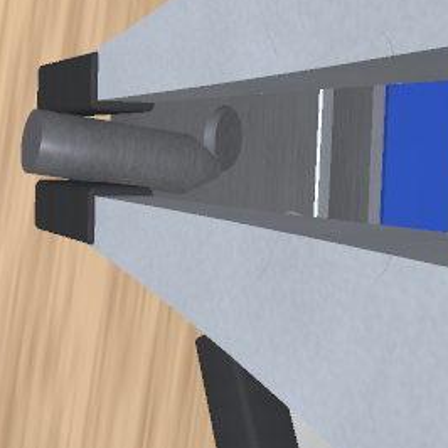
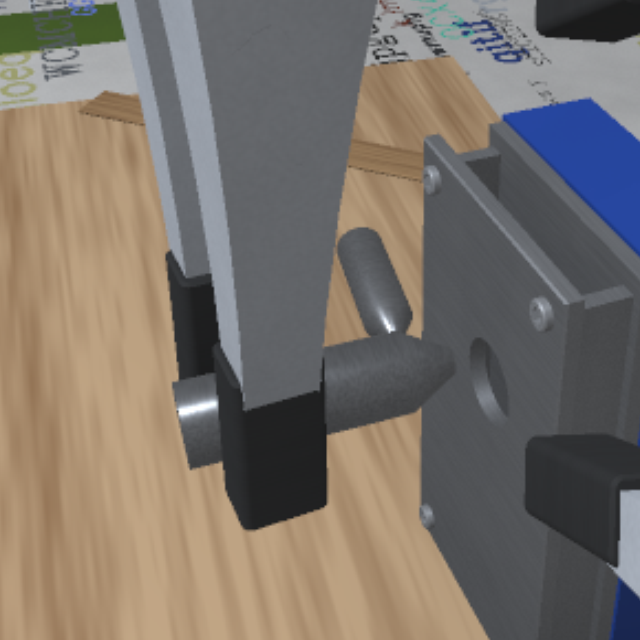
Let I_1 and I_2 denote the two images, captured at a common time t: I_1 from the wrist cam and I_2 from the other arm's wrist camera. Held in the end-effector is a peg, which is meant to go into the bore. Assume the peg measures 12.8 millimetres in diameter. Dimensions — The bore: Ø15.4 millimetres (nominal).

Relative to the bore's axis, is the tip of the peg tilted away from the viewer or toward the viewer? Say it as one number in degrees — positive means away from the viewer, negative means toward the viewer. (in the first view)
-2
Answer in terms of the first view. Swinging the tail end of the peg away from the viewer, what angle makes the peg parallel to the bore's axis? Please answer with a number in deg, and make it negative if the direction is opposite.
-2
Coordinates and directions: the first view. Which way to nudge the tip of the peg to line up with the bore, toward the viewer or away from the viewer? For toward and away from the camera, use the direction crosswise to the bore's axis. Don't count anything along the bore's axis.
Away
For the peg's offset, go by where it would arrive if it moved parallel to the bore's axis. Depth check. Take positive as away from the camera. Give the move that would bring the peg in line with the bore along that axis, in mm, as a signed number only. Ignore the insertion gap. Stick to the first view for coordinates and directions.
+14
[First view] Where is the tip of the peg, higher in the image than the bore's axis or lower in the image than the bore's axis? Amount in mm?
7 mm lower
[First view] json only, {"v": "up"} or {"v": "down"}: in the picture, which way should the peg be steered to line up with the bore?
{"v": "up"}
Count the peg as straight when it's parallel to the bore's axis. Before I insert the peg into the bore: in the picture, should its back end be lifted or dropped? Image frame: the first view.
Dropped
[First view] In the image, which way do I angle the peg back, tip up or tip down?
Tip up
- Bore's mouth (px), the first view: (222, 138)
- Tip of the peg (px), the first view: (215, 168)
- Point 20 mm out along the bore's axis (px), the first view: (145, 133)
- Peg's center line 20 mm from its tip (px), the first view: (129, 155)
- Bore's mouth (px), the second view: (488, 382)
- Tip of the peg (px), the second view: (451, 360)
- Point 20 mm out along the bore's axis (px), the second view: (376, 414)
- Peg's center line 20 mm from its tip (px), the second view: (324, 391)
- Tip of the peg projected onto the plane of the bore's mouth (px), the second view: (511, 344)
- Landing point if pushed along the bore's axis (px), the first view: (256, 171)
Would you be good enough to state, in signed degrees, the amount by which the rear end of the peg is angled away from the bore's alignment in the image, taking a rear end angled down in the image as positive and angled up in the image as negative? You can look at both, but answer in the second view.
-2°
